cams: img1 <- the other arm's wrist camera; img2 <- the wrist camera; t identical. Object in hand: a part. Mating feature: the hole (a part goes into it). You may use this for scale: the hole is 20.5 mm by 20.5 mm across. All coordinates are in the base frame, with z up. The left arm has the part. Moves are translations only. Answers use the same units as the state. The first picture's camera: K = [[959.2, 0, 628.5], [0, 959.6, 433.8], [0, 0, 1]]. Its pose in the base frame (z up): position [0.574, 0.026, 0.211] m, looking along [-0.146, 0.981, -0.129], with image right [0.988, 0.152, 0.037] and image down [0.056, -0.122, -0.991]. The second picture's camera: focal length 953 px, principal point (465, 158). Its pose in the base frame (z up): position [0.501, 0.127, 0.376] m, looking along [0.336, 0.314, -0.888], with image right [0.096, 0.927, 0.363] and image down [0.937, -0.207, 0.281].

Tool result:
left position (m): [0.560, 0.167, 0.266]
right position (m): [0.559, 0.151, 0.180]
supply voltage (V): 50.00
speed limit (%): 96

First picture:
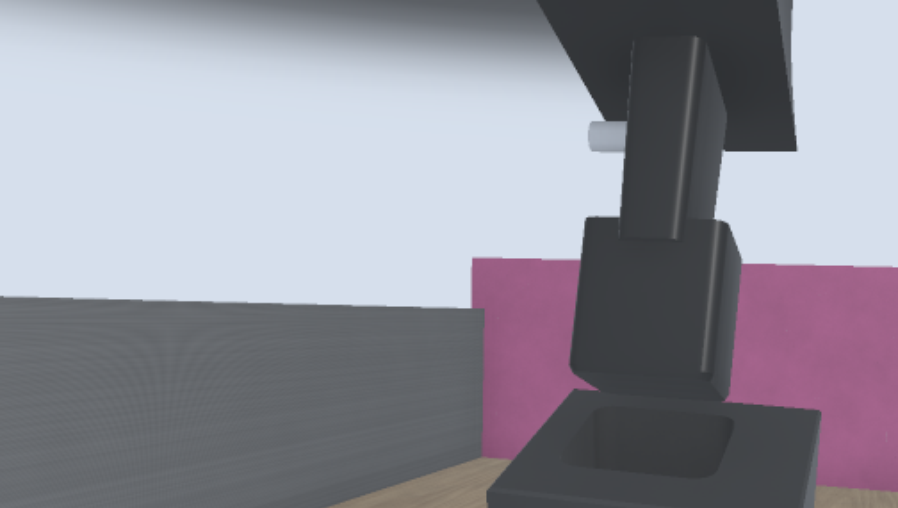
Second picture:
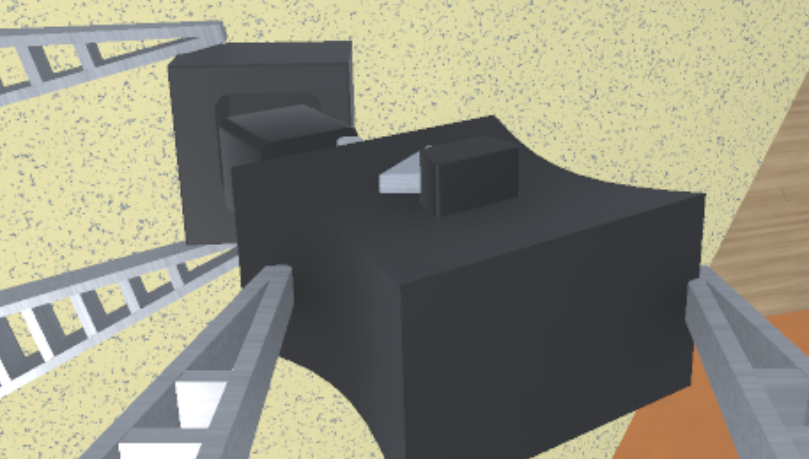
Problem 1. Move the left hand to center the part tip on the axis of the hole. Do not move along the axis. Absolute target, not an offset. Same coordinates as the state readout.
[0.560, 0.167, 0.266]

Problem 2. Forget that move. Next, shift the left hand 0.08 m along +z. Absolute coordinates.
[0.560, 0.167, 0.346]
